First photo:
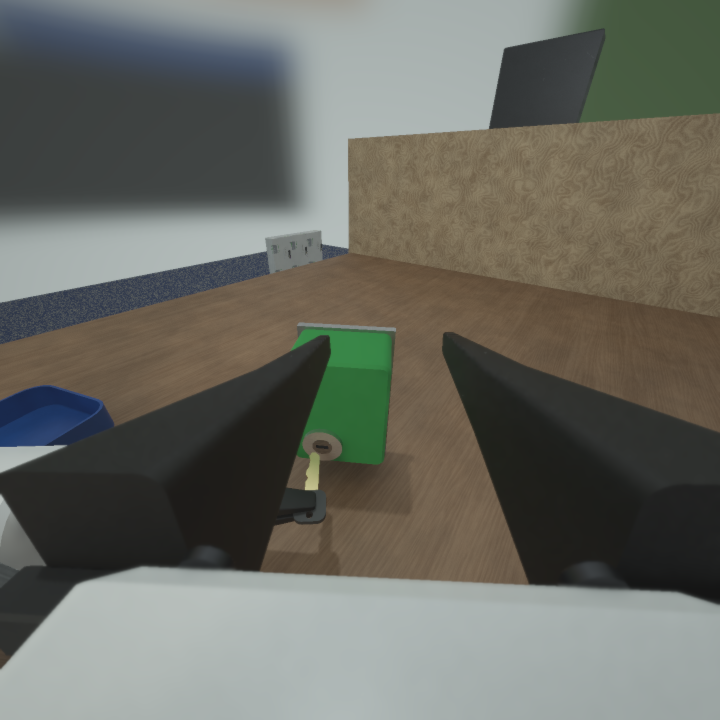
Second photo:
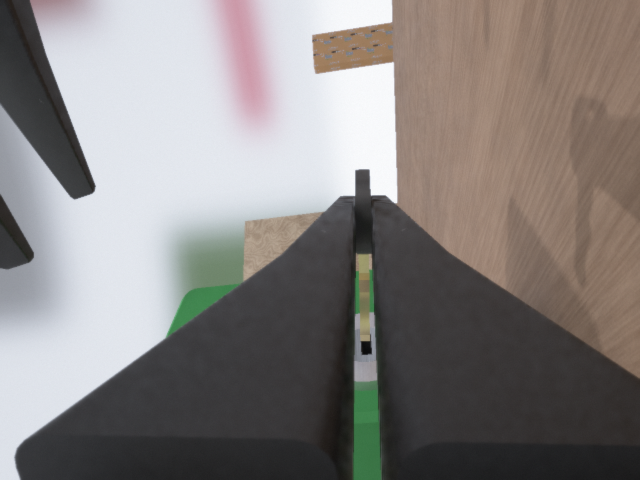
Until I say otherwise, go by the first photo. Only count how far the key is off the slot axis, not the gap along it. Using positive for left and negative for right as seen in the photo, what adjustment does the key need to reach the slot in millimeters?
-4.3 mm
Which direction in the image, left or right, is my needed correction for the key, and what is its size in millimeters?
Right, 4.3 mm
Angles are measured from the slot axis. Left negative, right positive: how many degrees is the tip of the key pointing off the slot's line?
-10°
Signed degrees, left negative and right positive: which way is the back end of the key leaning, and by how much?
+10°
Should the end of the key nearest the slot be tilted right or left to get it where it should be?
right
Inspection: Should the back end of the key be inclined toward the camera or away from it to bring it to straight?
The back end should be inclined 3° toward the camera.
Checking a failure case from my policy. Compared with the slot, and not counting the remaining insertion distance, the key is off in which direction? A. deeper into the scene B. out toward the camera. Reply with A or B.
A
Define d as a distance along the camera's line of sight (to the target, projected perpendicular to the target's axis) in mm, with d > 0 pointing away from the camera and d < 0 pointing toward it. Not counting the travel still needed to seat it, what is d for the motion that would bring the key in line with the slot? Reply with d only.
-1.3
